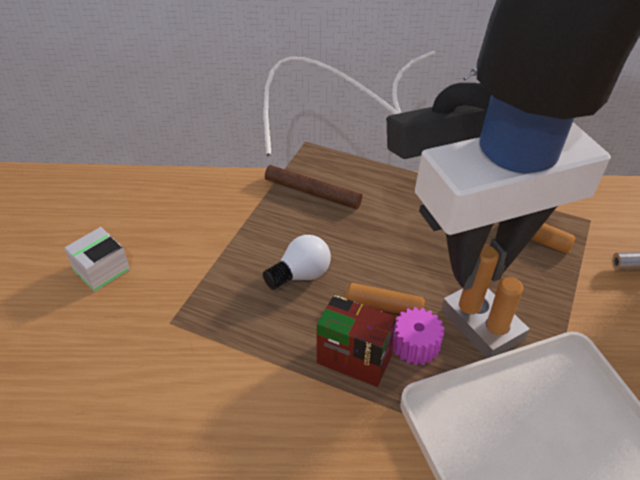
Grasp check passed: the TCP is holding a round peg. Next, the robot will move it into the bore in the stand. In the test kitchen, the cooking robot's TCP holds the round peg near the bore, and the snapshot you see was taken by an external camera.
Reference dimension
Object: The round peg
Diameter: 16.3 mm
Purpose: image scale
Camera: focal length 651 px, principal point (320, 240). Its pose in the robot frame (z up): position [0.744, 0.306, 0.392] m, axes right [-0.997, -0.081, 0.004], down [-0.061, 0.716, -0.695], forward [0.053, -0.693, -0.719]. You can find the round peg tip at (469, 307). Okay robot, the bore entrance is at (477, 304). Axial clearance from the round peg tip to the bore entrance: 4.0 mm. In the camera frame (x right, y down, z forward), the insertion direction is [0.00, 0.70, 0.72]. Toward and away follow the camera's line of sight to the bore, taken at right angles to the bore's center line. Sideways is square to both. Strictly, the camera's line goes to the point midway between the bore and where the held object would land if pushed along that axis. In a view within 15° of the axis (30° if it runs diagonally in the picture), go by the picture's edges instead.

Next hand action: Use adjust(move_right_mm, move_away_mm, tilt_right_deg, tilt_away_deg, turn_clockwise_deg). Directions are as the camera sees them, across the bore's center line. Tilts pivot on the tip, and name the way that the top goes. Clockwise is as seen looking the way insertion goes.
adjust(5.3, 8.4, -2, -2, 0)

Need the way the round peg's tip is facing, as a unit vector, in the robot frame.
[0.04, 0.02, -1.00]

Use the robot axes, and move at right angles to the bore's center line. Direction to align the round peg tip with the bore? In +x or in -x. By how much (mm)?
-x, 7.4 mm

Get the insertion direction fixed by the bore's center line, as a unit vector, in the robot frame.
[0.00, 0.00, -1.00]

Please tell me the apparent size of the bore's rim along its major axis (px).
23 px

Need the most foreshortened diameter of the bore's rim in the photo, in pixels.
17 px

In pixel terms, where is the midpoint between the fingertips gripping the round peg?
(477, 277)

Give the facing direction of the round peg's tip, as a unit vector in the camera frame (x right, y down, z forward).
[-0.04, 0.71, 0.71]

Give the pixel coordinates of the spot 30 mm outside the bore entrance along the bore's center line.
(485, 277)

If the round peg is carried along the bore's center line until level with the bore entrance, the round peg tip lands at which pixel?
(468, 310)
